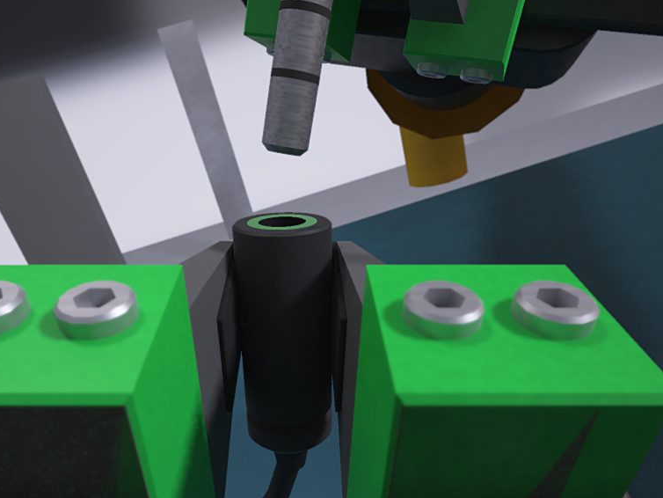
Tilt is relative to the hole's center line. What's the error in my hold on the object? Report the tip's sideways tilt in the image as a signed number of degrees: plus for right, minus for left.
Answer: -11.0°

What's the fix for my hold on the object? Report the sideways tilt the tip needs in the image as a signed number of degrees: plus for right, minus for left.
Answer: 11.0°

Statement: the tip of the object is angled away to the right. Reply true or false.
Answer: false

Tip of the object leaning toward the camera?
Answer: Yes

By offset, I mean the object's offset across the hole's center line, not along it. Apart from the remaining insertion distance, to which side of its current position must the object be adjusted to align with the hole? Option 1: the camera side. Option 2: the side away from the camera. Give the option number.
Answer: 2

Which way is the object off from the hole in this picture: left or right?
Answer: right
